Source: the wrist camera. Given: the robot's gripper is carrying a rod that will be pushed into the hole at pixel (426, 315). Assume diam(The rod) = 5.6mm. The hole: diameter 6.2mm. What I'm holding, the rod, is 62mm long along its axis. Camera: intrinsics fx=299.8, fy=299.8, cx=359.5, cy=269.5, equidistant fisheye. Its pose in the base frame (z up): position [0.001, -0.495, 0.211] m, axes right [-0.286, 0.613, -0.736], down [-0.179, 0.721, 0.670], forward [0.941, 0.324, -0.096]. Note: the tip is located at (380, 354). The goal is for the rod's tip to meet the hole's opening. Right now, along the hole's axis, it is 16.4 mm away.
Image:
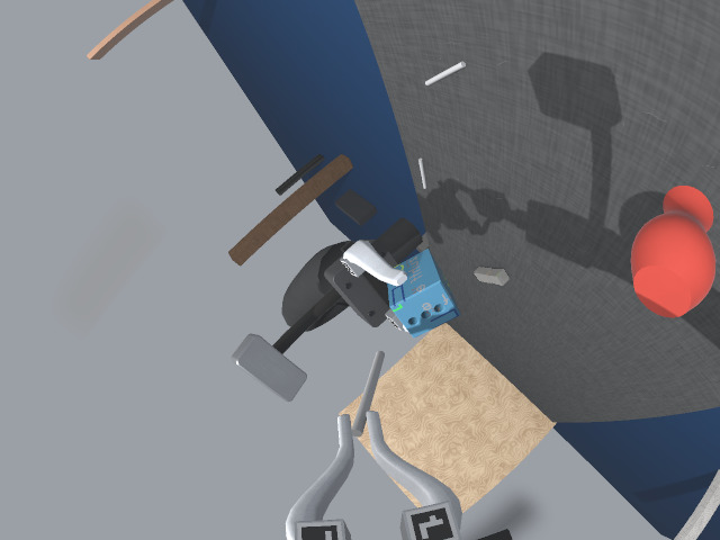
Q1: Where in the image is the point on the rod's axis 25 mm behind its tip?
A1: (372, 381)
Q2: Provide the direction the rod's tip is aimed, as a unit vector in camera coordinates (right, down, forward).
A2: [0.23, -0.36, 0.90]
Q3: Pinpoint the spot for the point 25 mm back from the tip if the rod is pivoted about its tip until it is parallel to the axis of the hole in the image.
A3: (381, 385)
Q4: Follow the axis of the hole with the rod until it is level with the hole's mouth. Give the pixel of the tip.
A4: (379, 336)
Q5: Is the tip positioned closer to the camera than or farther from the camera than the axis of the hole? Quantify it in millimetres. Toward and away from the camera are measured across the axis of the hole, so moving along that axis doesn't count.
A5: 13 mm farther
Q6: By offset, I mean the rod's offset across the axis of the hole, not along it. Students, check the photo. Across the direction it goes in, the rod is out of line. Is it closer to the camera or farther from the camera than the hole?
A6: Farther
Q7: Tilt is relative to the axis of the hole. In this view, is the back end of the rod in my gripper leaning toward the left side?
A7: Yes
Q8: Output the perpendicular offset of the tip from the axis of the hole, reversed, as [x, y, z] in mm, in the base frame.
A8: [-14.5, 3.2, -30.3]
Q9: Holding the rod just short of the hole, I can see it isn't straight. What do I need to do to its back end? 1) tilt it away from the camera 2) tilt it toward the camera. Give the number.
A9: 1
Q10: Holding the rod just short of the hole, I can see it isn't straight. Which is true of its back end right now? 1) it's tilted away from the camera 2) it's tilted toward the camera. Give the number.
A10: 2
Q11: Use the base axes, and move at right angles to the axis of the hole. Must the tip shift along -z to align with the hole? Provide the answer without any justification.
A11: yes
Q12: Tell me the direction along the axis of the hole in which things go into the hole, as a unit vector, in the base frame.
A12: [0.90, -0.06, -0.44]
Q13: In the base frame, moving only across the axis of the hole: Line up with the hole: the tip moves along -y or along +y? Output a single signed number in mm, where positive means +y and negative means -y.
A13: 3
